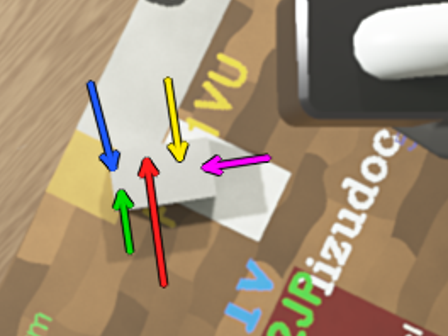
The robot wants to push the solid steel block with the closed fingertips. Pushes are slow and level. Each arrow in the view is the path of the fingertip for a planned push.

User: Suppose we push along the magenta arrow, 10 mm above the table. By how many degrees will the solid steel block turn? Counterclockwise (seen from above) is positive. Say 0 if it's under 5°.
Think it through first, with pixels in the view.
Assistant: The push goes from (267, 157) to (205, 167).
In the view, it goes mostly left.
The center of mass is at (162, 173).
The push's line passes through the center of mass.
Pushing left, through the center of mass, slides it with almost no turn.
Answer: 0
